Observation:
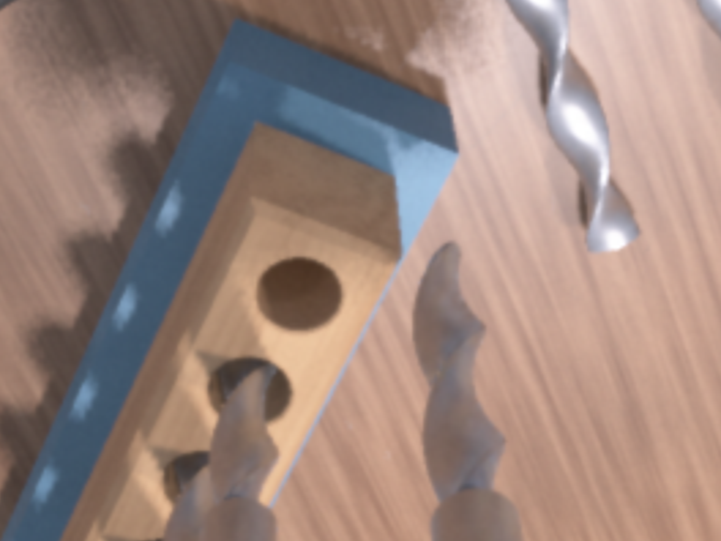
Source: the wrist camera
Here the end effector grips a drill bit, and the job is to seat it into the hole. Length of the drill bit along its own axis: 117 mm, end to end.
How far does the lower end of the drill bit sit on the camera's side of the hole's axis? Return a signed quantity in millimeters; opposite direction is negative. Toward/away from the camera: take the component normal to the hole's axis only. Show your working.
Leading end at (441, 270), hole at (298, 295)
Gap along the axis ≈ 4.4 mm
Pushed straight in, it lands at (439, 257)
Its miss has a component of 30.5 px toward the camera
Scale that way ≈ 5.06 px/mm
Offset = 30.5 / 5.06 = 6.0 mm
=> +6.0
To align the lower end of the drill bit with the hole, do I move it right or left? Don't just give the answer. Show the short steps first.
Leading end at (441, 270), hole at (298, 295)
Gap along the axis ≈ 4.4 mm
Pushed straight in, it lands at (439, 257)
Its miss has a component of 142.7 px right
Scale that way ≈ 5.88 px/mm
Offset = 142.7 / 5.88 = 24.3 mm
=> Left
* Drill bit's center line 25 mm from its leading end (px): (452, 352)
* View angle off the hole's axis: 31 deg
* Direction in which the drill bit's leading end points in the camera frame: [-0.08, -0.46, 0.88]
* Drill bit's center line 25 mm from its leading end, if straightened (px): (452, 352)
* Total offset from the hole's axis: 25.0 mm
